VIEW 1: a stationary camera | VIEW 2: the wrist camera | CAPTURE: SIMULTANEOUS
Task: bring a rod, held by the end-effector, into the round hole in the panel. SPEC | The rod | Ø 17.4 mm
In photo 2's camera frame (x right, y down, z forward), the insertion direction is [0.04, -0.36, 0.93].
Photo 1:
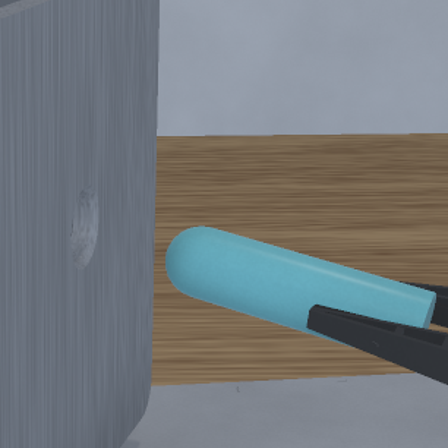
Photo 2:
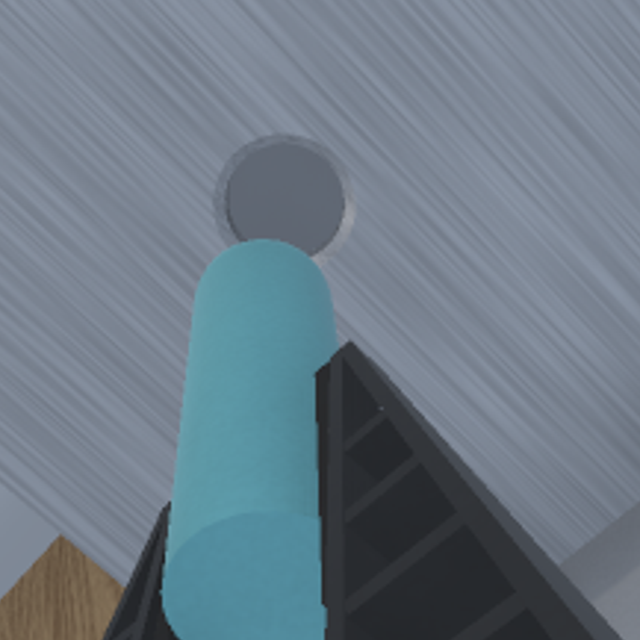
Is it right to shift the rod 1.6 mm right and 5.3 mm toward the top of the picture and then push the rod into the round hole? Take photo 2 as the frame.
No. Tilt the rod's rear end 4° left and 9° toward the top of the picture, pivoting on its tip. Then make that move, and push it straight in.
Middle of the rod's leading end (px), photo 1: (168, 252)
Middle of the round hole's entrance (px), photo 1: (85, 227)
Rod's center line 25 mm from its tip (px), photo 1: (267, 282)
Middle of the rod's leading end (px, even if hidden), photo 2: (262, 280)
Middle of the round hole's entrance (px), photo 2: (284, 206)
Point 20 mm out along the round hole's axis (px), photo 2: (276, 236)
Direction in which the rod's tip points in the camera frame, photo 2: [-0.04, -0.50, 0.86]
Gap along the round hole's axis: 22.9 mm
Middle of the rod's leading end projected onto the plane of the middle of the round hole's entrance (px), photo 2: (273, 240)
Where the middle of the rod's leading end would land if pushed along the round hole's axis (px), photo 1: (78, 242)
